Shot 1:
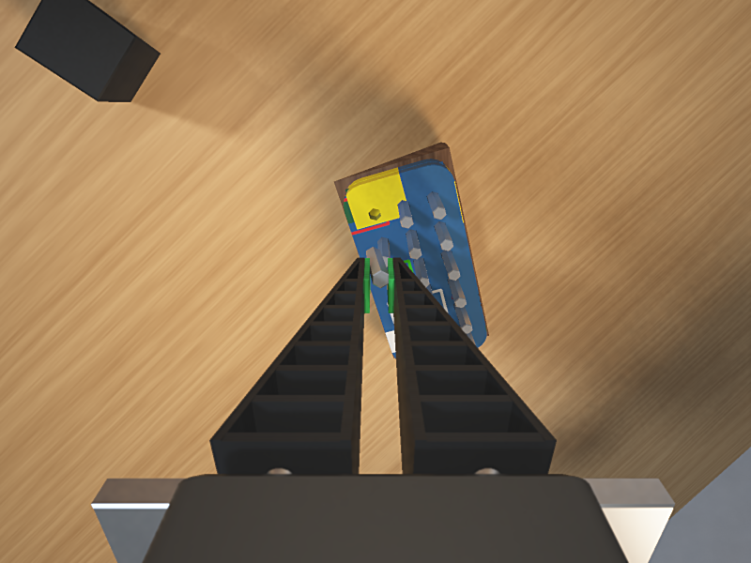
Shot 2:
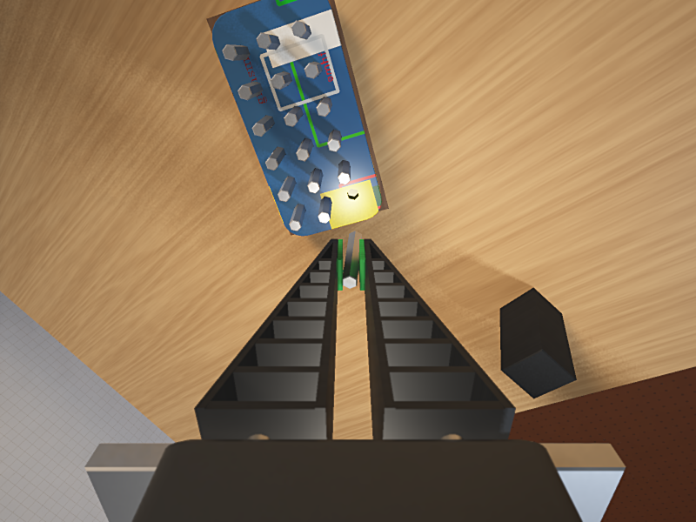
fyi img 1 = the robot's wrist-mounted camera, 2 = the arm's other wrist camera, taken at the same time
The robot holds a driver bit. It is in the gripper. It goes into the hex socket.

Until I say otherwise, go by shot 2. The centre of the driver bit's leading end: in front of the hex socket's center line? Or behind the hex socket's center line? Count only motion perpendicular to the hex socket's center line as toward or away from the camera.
Behind

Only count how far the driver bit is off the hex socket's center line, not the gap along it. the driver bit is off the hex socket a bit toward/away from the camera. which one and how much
away, 2 mm

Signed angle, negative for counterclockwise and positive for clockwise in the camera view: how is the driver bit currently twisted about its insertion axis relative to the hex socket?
16°

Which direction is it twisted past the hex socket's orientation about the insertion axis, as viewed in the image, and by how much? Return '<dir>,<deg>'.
clockwise,16

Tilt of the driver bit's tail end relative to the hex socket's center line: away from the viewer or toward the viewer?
Away
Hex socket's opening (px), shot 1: (374, 214)
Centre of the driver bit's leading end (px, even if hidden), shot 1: (373, 254)
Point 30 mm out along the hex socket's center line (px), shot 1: (374, 233)
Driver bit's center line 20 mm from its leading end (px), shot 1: (377, 267)
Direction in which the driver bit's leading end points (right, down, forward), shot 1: [-0.09, -0.32, 0.94]
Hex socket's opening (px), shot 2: (353, 194)
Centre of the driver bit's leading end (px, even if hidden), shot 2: (355, 236)
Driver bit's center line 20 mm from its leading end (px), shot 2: (352, 260)
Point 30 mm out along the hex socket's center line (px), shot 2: (353, 211)
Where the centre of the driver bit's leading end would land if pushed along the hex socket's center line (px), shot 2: (353, 196)
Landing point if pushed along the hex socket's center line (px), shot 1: (373, 211)

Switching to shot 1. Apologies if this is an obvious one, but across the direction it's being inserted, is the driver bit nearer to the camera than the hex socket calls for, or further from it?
nearer
